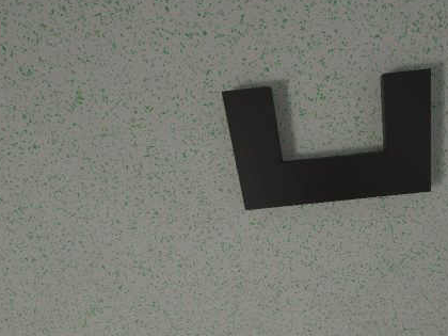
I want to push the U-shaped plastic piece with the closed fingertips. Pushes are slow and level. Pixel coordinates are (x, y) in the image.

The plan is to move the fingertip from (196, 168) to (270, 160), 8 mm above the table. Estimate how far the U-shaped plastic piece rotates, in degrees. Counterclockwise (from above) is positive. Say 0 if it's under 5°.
0
